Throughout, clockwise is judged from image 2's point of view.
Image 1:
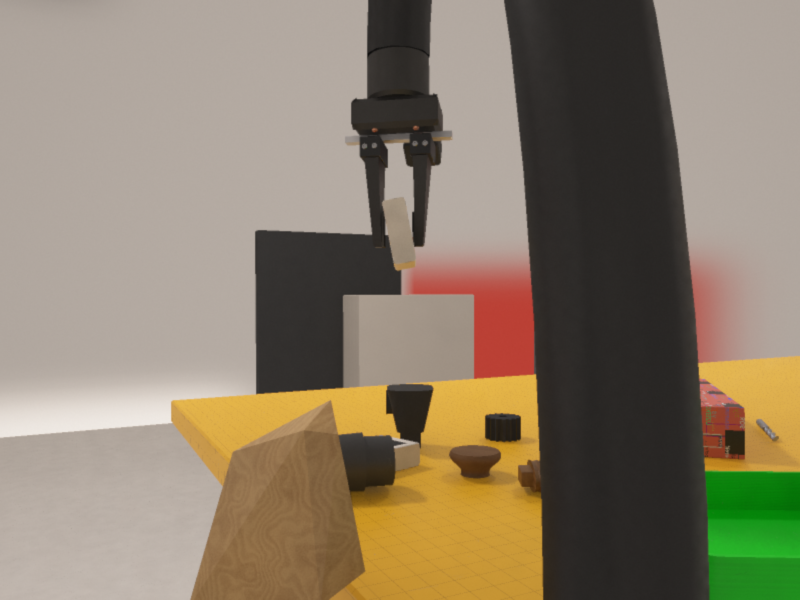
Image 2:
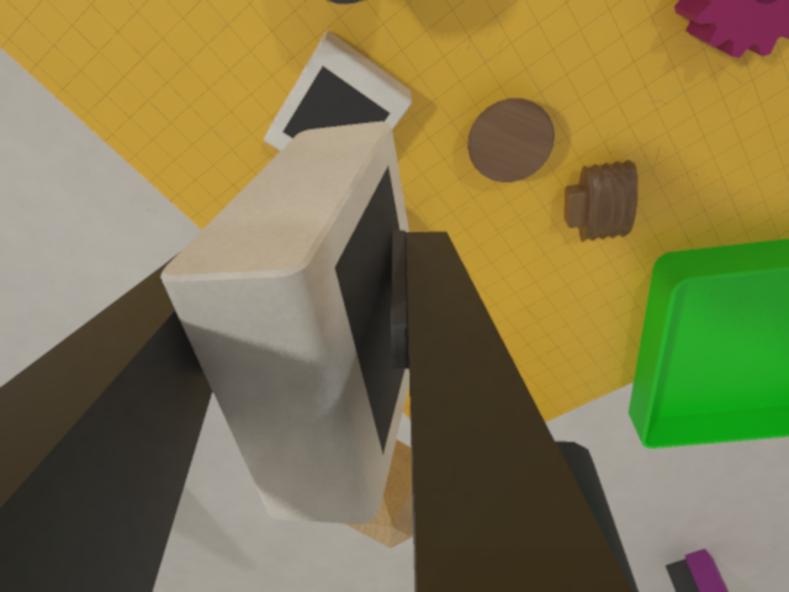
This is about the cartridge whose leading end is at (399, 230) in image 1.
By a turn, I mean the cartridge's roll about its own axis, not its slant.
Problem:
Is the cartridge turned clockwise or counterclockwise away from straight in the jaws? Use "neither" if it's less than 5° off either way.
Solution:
Clockwise
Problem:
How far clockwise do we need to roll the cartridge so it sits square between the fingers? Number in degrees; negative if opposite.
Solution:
-11
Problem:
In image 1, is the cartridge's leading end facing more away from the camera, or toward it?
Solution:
Toward
